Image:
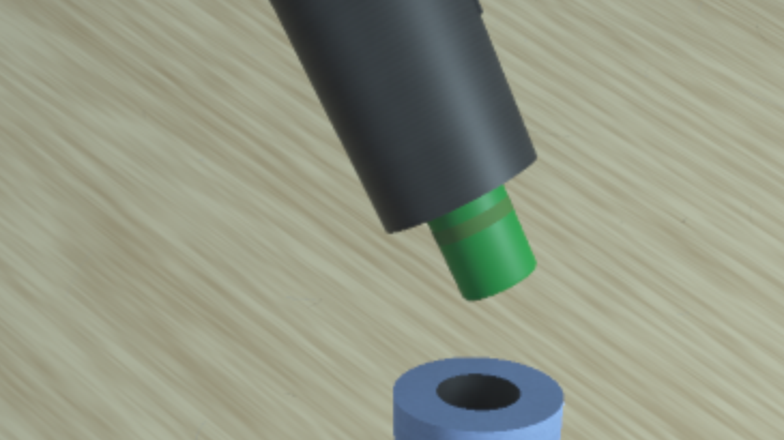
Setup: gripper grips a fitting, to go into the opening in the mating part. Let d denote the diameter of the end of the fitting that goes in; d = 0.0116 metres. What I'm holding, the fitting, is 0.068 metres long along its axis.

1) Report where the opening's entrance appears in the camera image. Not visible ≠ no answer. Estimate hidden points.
[478, 391]

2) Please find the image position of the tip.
[500, 282]

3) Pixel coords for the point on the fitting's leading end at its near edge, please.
[499, 293]

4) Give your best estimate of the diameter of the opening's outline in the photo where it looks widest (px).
85 px

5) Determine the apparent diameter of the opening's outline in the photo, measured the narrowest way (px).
37 px

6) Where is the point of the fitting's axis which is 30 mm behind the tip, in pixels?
[401, 63]

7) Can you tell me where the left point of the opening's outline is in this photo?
[436, 389]

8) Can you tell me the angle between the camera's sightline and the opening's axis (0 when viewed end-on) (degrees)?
65 degrees

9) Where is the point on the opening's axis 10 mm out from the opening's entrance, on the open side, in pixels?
[480, 328]

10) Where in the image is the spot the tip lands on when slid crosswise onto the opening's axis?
[482, 283]

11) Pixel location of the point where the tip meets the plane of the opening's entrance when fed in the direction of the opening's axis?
[495, 389]

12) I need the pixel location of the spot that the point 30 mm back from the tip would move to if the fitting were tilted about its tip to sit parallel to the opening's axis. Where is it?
[512, 40]

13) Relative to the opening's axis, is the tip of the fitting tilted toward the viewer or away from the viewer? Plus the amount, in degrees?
toward, 4 degrees

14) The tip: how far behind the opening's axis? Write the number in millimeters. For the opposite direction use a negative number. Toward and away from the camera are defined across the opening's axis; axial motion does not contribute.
1.0

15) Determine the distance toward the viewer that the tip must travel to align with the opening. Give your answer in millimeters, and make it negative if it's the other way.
1.0
